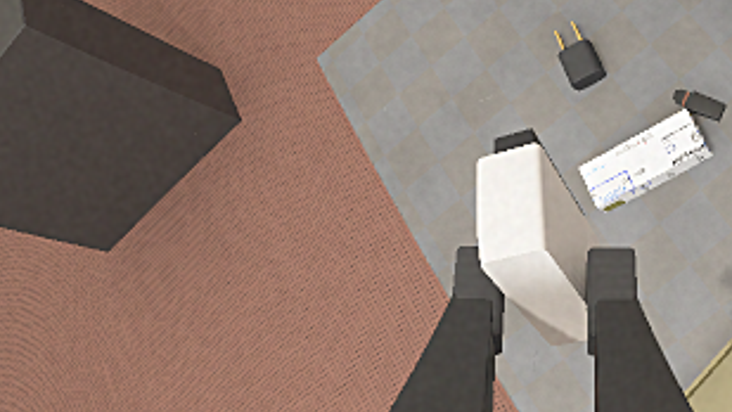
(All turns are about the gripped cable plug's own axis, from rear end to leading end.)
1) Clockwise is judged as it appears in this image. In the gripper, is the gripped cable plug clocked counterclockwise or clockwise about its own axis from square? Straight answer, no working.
counterclockwise
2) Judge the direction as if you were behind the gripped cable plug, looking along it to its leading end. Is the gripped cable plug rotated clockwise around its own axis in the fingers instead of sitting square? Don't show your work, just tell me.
no
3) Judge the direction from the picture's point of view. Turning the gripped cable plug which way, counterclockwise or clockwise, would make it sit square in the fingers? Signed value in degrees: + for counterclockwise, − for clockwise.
-20
